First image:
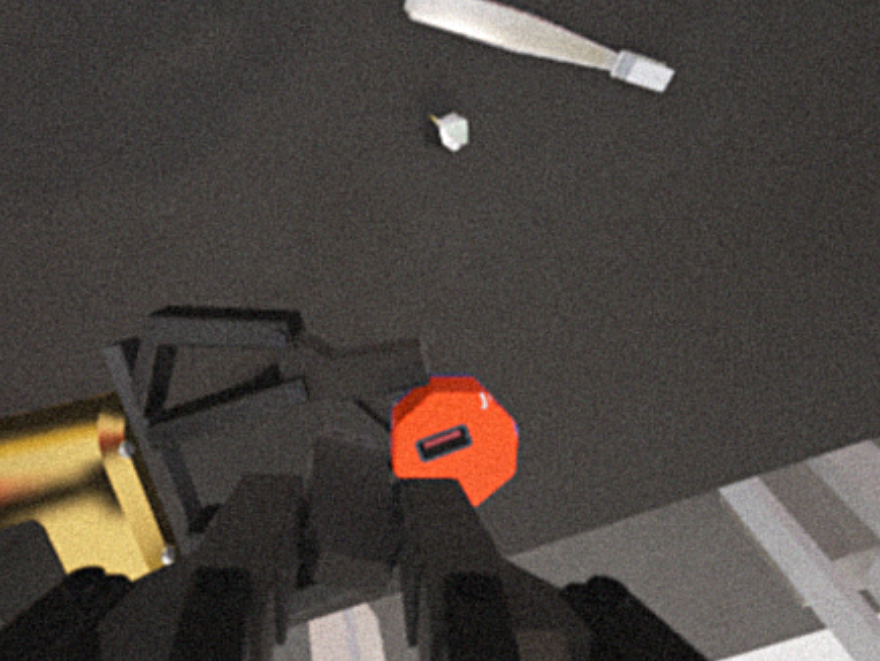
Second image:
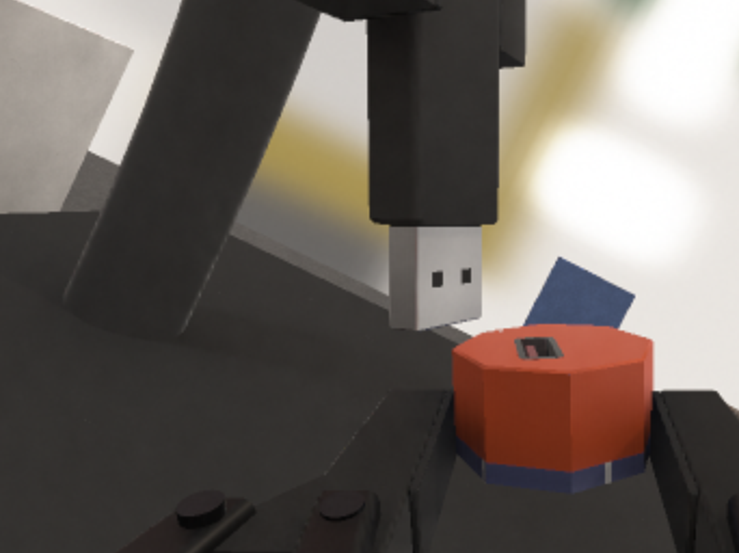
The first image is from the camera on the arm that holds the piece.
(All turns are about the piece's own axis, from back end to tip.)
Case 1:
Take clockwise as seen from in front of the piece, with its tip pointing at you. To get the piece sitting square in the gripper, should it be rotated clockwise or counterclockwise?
Clockwise
